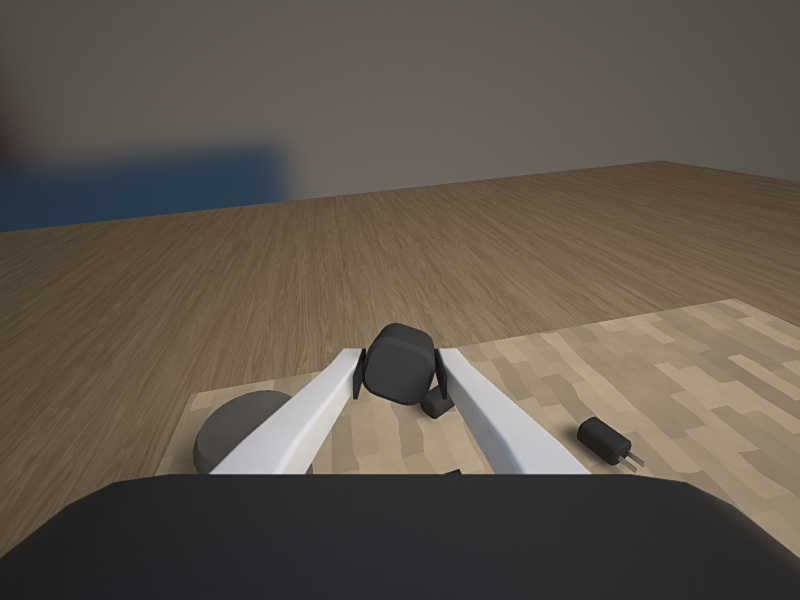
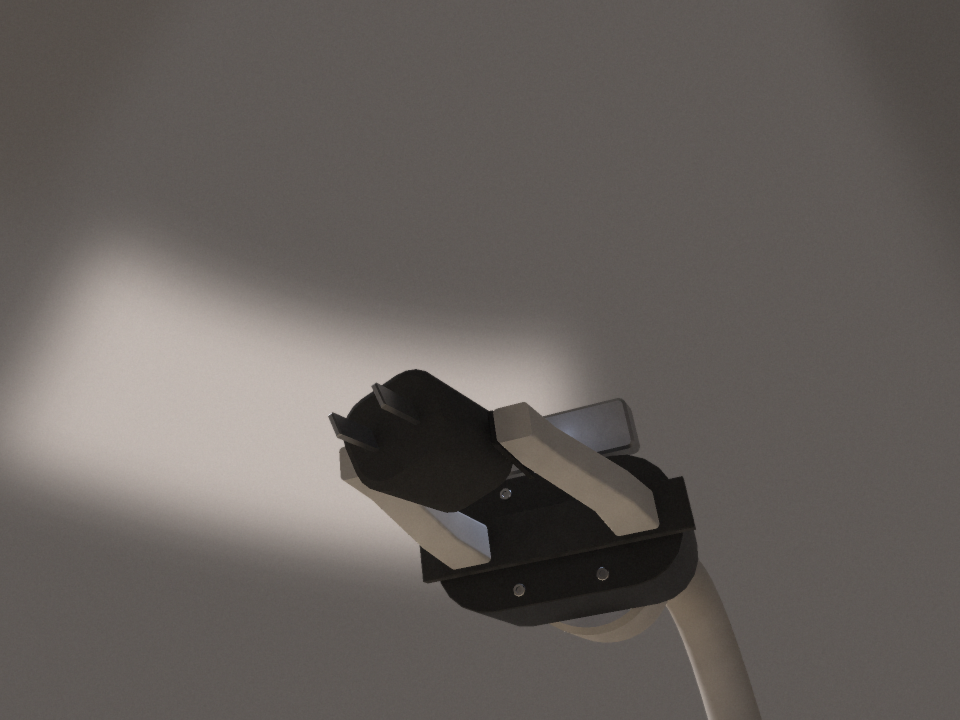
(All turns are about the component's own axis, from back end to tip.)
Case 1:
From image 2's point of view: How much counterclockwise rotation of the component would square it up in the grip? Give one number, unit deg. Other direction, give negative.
-18

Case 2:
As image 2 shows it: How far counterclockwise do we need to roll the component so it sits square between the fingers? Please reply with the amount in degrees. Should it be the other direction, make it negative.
-18

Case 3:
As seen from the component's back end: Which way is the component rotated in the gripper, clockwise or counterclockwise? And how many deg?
clockwise, 18°

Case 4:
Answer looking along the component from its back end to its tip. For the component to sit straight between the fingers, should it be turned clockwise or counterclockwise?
counterclockwise
